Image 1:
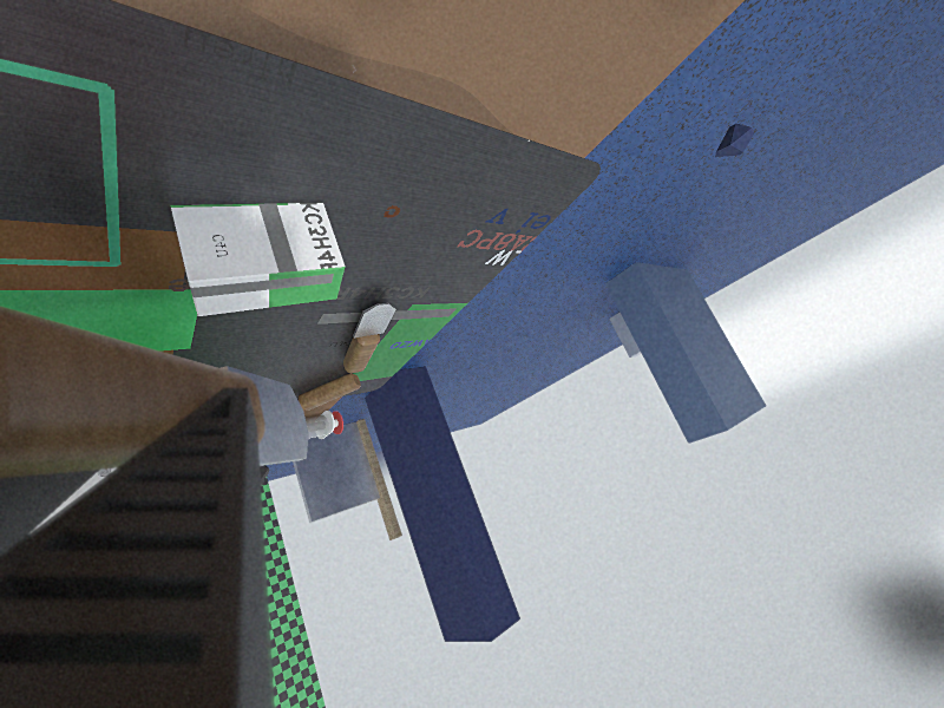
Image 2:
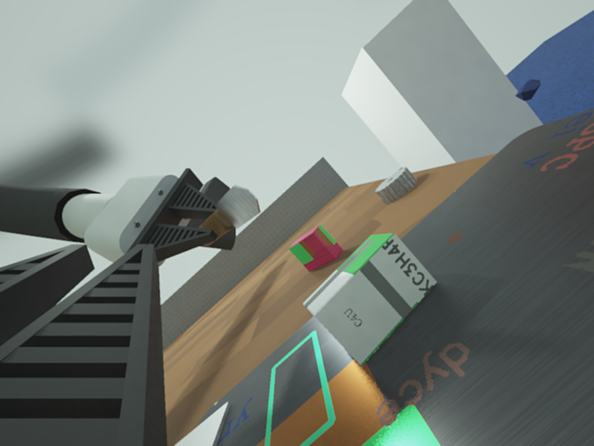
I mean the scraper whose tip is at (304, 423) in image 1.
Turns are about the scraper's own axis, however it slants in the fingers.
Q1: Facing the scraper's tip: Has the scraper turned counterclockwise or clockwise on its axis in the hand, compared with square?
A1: Clockwise
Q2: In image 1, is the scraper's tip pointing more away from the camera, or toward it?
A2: Away
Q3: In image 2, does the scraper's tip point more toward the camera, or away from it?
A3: Toward
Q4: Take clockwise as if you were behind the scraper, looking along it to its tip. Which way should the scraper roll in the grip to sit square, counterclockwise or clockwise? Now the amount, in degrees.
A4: Clockwise, 16.2 degrees
